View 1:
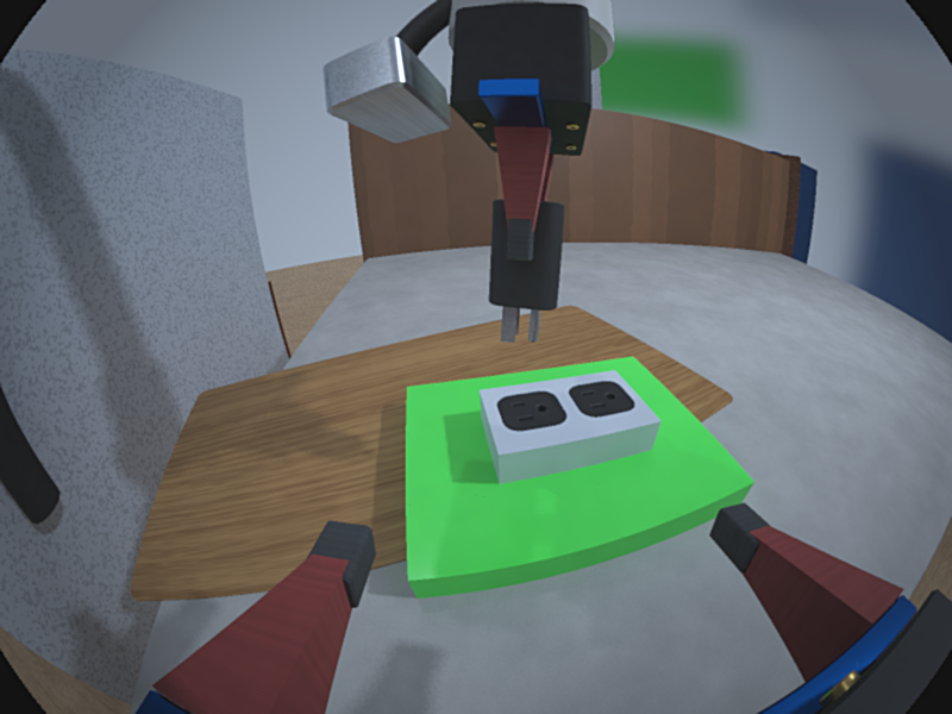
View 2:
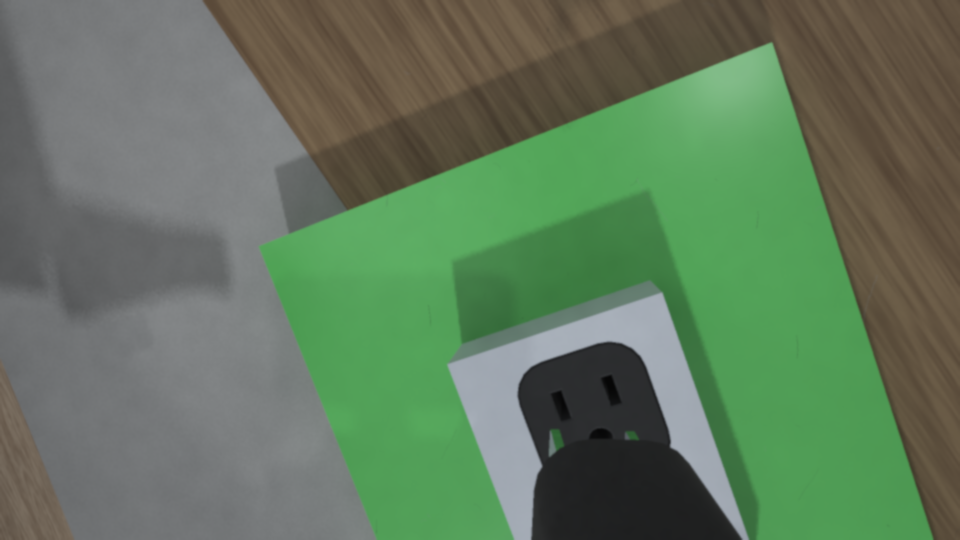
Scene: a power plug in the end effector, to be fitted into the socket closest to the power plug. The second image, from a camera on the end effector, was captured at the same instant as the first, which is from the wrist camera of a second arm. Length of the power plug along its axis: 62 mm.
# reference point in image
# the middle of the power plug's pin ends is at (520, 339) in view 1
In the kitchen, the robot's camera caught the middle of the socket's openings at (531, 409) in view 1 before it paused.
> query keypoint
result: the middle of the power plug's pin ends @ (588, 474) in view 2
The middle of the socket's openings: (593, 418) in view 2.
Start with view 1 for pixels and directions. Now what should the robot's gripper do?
Swing the power plug's rear end 4° left and 8° towards the camera, pivoting on its leading end. Twist it 23° counterclockwise, as seen from its rear end. Move the power plug 6.0 mm right and 2.3 mm away from the camera. Then slide it straight in.
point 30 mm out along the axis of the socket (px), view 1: (533, 360)
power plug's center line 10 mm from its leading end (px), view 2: (600, 507)
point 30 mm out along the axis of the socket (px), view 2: (599, 474)
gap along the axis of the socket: 42.3 mm
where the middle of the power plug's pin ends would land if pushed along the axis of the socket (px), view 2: (582, 394)
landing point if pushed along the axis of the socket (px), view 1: (519, 411)
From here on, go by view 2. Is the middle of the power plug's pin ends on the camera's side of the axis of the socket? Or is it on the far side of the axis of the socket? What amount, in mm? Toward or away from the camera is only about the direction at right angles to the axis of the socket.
6.1 mm to the camera's side
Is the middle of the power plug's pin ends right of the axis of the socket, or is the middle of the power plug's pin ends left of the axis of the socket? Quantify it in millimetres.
2.0 mm left
